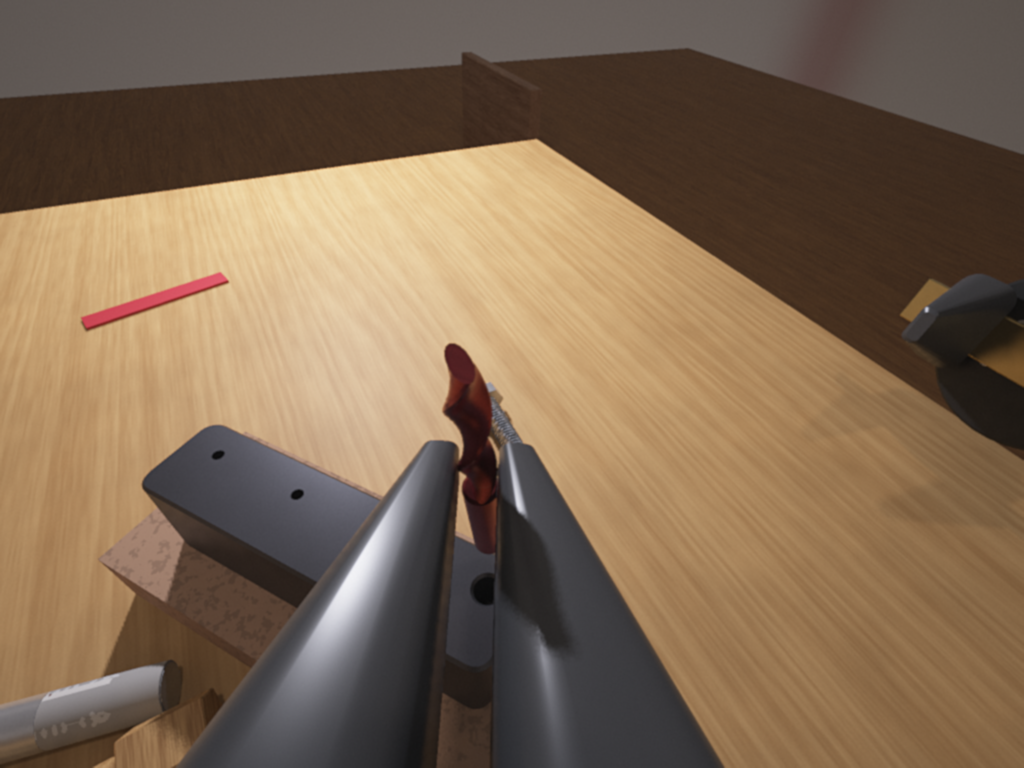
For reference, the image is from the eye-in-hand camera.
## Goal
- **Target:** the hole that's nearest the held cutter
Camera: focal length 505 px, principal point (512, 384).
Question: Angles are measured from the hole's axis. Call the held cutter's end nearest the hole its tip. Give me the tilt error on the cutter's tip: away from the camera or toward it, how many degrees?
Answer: Away from the camera, 11°
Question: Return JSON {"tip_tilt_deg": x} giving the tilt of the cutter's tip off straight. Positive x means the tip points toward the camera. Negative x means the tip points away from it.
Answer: {"tip_tilt_deg": -11}
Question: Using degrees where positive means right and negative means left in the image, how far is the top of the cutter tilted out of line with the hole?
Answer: -4°
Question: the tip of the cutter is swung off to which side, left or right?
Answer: right
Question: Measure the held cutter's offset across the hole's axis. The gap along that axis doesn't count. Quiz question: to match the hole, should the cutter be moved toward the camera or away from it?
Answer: Toward it
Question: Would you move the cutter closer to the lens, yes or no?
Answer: Yes
